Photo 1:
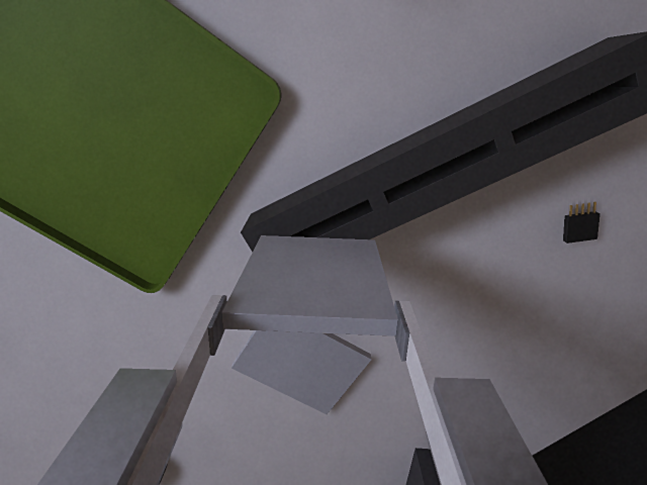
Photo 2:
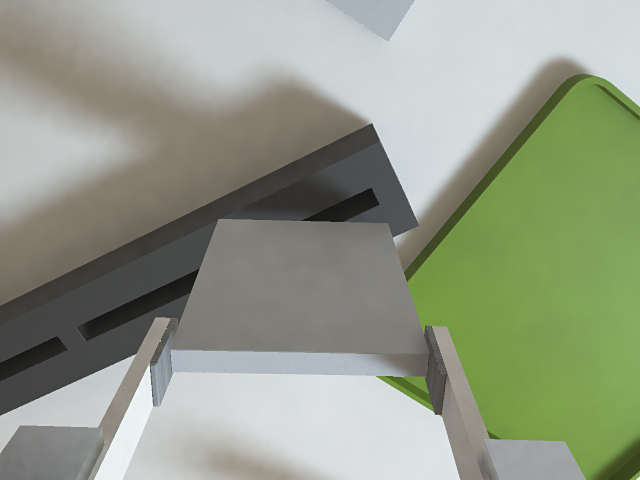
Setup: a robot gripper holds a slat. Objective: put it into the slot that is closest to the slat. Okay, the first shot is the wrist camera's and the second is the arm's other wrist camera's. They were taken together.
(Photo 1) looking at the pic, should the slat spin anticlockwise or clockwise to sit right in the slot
anticlockwise
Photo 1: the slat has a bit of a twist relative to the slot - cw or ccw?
cw
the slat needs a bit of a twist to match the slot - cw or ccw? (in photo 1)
ccw
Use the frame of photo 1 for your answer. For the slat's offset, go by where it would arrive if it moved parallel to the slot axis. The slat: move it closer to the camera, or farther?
Closer
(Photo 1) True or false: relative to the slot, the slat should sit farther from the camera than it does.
False
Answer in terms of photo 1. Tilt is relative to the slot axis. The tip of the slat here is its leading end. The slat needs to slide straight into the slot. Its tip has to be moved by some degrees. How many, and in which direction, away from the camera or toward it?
2 degrees, toward the camera.
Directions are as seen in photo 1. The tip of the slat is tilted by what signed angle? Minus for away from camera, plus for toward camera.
-2°
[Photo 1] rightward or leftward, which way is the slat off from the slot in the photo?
leftward
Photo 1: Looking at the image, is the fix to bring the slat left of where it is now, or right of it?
The fix is to bring it right.
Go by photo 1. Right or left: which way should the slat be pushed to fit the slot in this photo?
It should be pushed to the right.
